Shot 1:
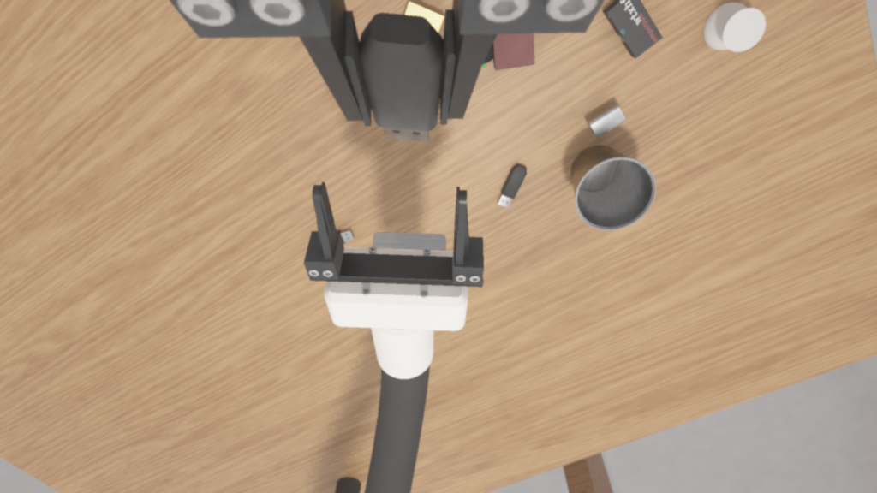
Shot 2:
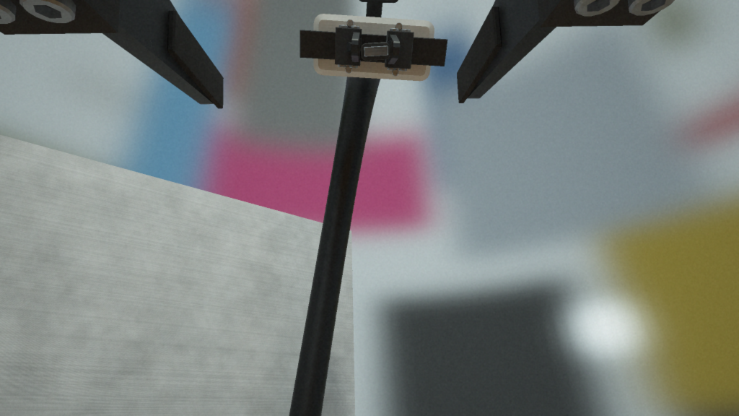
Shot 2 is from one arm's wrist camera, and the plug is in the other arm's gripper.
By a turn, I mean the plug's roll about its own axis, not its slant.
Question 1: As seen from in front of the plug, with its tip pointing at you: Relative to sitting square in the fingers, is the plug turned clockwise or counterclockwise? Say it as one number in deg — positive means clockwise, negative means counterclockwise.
-6
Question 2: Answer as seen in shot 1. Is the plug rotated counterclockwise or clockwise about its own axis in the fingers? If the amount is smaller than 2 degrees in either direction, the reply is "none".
clockwise
